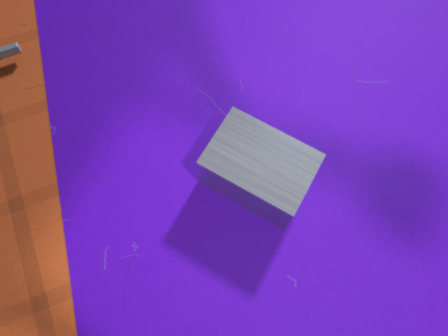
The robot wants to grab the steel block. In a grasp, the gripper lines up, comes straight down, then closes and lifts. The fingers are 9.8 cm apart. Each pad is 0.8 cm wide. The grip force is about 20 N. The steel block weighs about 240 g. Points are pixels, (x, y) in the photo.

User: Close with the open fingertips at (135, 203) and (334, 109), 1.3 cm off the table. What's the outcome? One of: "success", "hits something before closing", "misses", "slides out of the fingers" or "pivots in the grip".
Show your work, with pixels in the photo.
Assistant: Way in: clear.
The fingers overlap it by 1.1 cm from their tips.
Width at the pads: 3.8 cm
Once gripped, the pads press on it about 10° from head-on.
Weight: about 240 g
Center of mass: (258, 168), 1.1 cm horizontally from the middle of where it's gripped
The pads can hold that.
Answer: success
